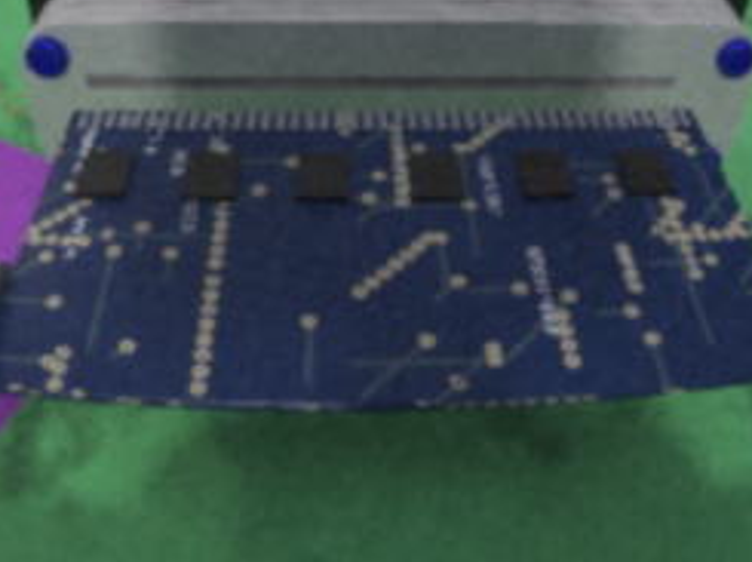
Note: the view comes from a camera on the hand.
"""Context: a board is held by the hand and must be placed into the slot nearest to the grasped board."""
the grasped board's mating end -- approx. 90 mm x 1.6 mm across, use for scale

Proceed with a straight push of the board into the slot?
Yes. It's lined up and straight, so push it straight in.

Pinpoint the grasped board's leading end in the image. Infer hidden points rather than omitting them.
(389, 115)

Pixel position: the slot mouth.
(386, 82)

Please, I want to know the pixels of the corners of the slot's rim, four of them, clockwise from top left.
(94, 75), (667, 76), (663, 88), (97, 88)

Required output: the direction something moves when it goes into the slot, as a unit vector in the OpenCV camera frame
[0.00, -0.57, 0.82]

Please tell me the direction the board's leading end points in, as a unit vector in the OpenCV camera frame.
[0.00, -0.57, 0.82]

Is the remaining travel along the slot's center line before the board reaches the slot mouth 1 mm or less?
No

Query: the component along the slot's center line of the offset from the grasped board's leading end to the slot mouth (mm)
8 mm

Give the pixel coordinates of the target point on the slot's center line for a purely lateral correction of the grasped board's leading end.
(389, 116)

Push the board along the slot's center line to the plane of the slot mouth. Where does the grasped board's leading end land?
(386, 82)
